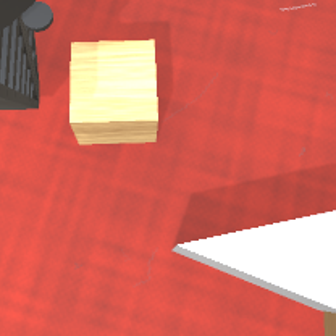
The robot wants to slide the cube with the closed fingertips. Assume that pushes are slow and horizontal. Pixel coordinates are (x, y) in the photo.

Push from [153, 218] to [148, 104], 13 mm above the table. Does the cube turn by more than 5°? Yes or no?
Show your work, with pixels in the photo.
In the photo, it goes mostly up.
The center of mass is at [115, 94].
The push's line passes right of the center of mass.
Pushing up, right of the center of mass, turns it counterclockwise.
Answer: Yes
